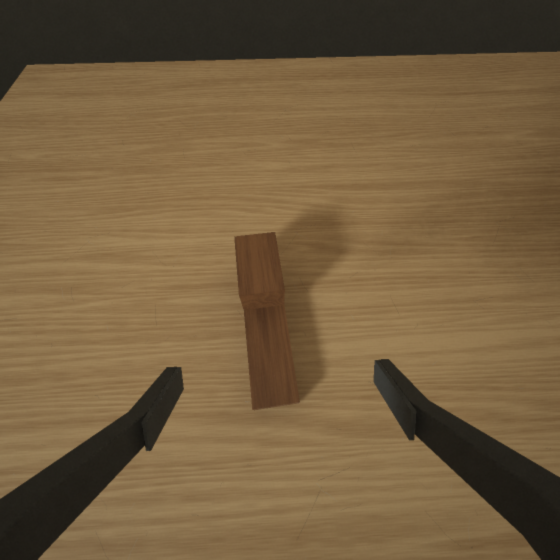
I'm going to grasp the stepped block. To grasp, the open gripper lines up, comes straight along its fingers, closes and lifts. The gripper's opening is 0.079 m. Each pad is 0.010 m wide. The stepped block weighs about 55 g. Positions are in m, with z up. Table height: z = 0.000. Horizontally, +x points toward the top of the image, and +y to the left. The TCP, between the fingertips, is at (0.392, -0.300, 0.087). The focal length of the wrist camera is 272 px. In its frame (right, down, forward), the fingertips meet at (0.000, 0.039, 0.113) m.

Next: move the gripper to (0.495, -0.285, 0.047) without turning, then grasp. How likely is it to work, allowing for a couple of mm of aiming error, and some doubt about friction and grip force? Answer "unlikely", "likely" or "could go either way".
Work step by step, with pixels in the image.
Open fingertips: (204, 234) and (313, 231)
Their height above the table: 0.047 m
Way in: clear.
Between the pads: nothing. They close 0.003 m short of it.
Answer: unlikely

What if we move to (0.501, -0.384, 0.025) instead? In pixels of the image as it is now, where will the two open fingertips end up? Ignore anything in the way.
(335, 245) and (433, 242)

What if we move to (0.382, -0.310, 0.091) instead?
(202, 402) and (407, 394)
